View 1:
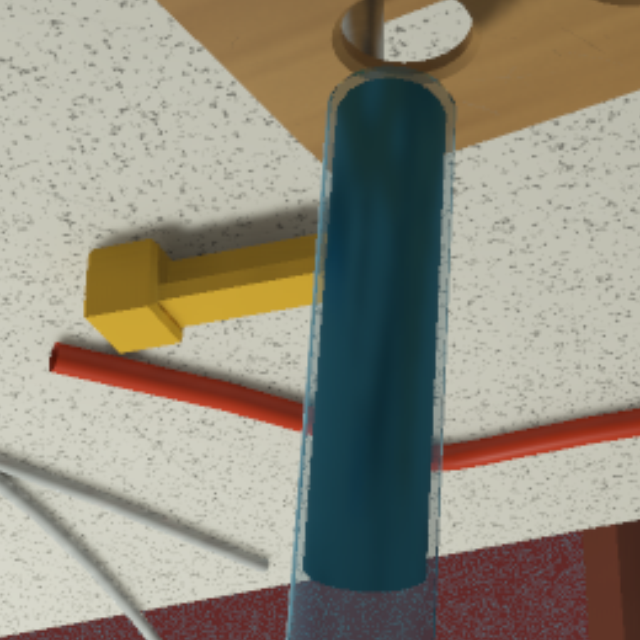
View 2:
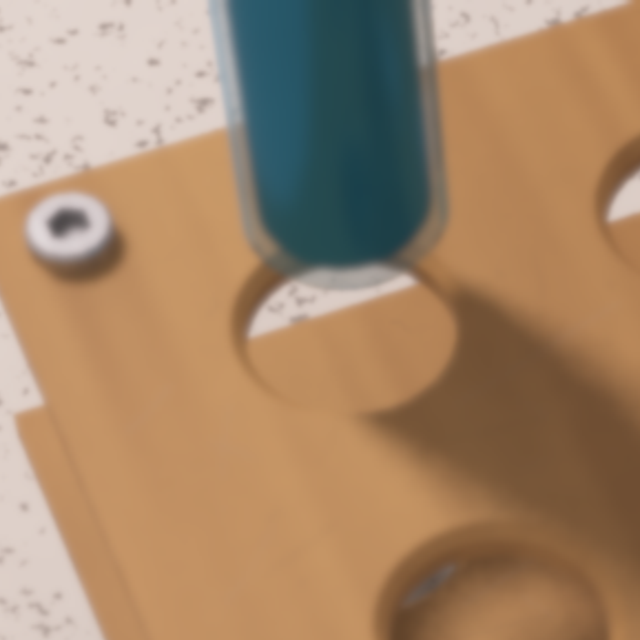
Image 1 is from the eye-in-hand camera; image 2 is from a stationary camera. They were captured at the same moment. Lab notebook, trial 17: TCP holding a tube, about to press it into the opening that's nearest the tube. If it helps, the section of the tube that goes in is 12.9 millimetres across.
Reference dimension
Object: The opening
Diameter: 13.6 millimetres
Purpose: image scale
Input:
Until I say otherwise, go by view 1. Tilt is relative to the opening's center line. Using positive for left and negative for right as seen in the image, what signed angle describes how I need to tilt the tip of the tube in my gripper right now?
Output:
3°
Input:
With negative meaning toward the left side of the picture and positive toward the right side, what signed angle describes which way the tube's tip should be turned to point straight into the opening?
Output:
-3°
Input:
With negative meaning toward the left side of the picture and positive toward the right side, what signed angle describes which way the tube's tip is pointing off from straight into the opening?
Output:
+3°
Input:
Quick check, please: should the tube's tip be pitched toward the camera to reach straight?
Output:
No
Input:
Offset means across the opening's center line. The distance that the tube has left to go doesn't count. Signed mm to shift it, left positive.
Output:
-2 mm
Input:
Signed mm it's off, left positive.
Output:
2 mm
